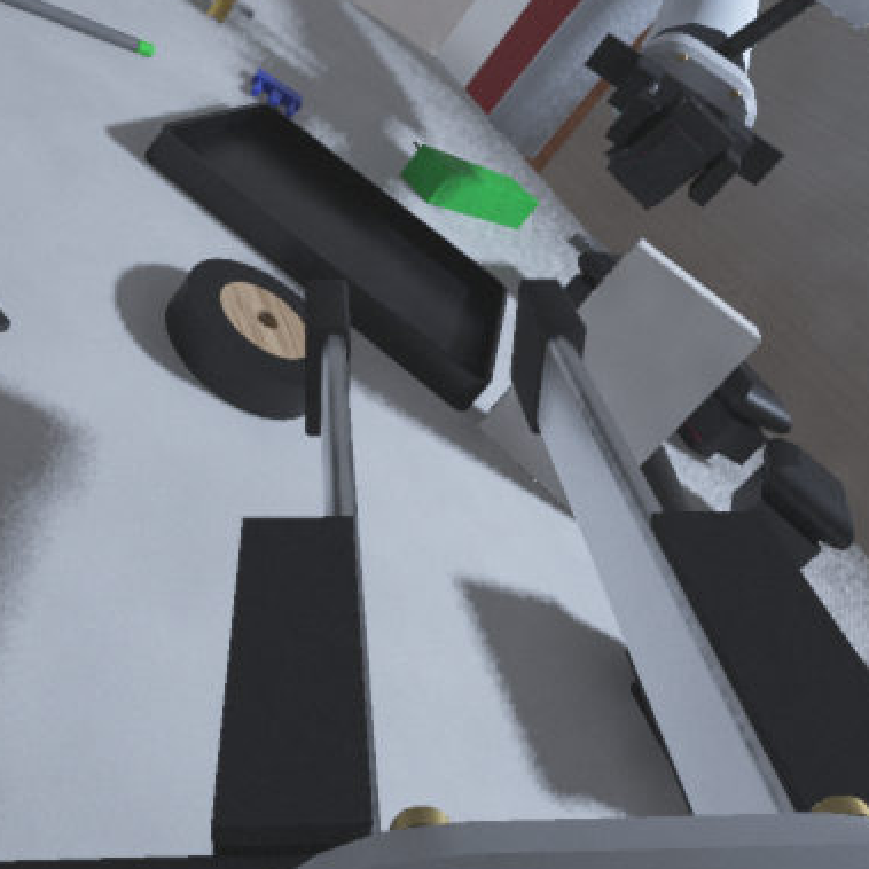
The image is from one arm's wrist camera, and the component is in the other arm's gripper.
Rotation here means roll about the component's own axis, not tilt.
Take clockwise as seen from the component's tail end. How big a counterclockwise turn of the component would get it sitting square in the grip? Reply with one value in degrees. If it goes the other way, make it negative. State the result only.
-10

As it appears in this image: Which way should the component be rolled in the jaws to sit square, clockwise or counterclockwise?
counterclockwise

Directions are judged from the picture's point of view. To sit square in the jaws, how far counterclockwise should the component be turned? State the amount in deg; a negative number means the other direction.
10

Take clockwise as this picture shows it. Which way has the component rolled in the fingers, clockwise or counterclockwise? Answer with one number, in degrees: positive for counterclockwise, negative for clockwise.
-10
